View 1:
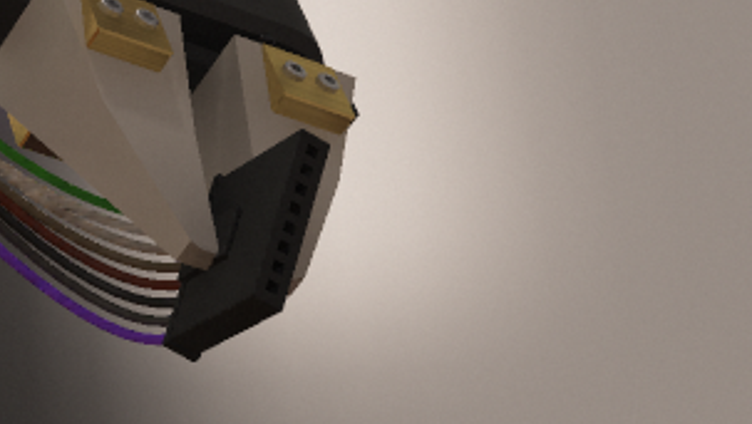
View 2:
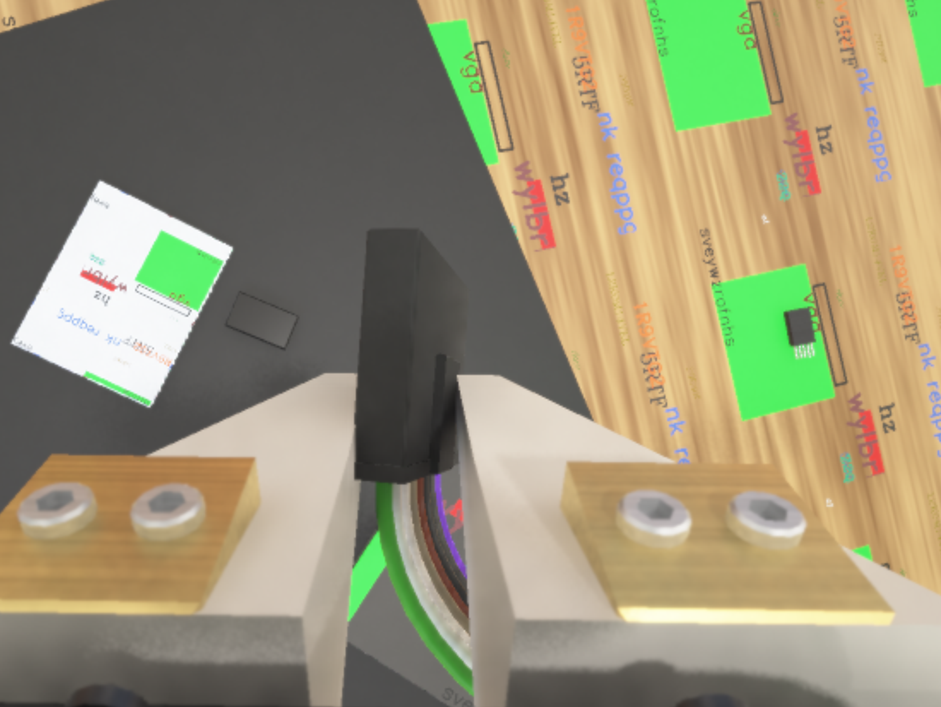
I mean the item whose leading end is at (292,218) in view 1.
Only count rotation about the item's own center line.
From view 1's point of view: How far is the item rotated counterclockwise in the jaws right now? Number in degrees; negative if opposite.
-13.9
